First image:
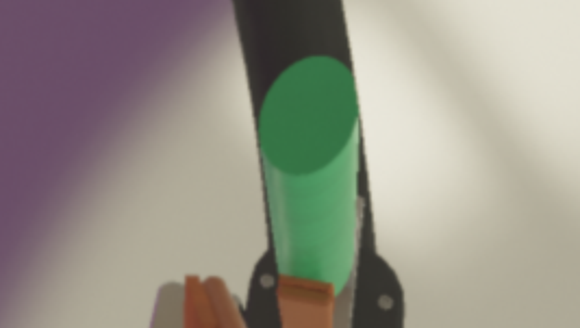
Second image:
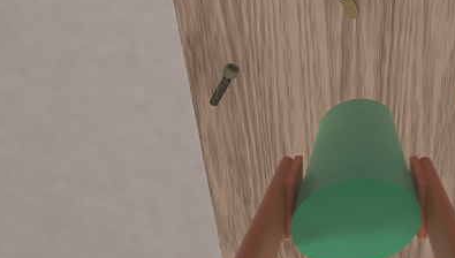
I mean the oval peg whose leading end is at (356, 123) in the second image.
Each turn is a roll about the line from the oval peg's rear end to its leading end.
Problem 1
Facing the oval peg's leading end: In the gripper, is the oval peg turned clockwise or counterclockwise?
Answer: Clockwise
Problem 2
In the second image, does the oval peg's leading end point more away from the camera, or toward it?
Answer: Away
